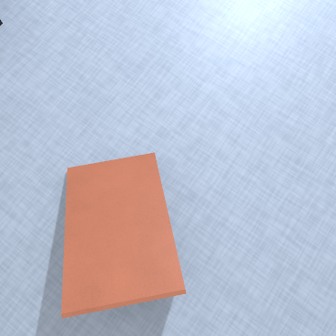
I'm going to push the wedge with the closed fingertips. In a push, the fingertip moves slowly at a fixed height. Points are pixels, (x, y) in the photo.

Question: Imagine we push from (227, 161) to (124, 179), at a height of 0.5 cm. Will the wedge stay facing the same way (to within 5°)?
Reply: No

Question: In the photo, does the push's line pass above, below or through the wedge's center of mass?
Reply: Above it

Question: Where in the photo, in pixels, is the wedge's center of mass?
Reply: (121, 241)

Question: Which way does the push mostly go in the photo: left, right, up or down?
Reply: left
